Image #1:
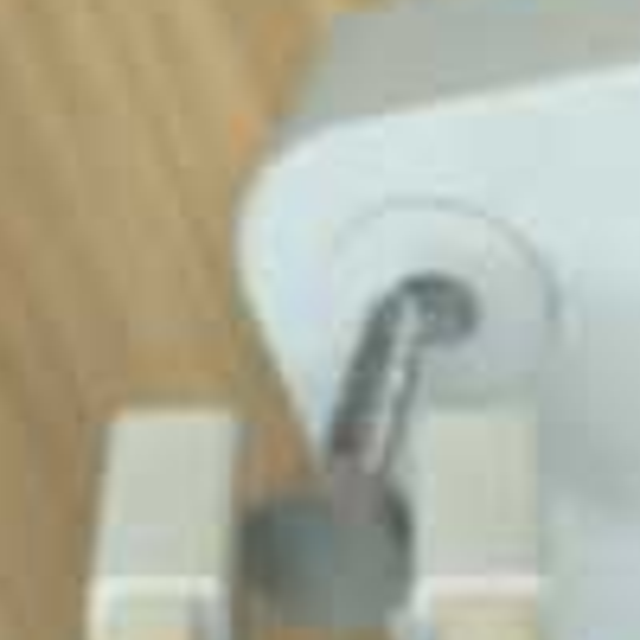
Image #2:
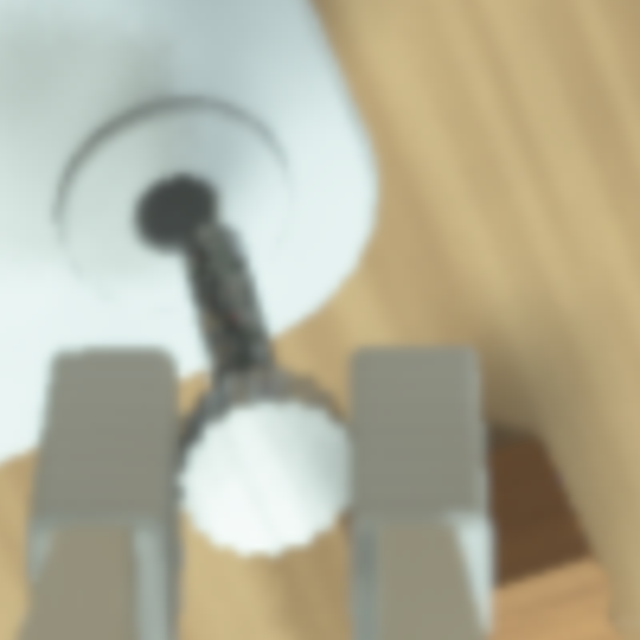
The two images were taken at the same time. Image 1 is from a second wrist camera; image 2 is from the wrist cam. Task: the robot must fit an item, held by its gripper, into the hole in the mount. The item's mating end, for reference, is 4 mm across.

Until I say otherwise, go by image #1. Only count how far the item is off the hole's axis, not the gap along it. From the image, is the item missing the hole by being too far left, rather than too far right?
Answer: Yes
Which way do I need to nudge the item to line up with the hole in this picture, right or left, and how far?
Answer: Right, 1.9 mm
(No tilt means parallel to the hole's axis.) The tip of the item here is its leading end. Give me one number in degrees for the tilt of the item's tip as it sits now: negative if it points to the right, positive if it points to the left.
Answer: +2.4°
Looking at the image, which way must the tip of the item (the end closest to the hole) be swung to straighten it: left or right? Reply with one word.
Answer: right
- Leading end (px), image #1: (398, 318)
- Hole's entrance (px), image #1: (434, 312)
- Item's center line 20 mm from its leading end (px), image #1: (330, 541)
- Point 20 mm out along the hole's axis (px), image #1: (357, 527)
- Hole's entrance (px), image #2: (177, 213)
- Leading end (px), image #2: (212, 249)
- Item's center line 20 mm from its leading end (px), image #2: (264, 457)
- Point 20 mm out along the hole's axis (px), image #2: (239, 416)
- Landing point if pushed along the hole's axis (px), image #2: (205, 226)
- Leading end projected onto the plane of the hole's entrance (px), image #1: (407, 293)
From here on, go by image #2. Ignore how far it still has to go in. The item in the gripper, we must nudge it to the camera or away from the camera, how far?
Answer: To the camera, 1.5 mm.
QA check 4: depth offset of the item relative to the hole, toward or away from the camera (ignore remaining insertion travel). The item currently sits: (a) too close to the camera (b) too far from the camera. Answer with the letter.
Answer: b
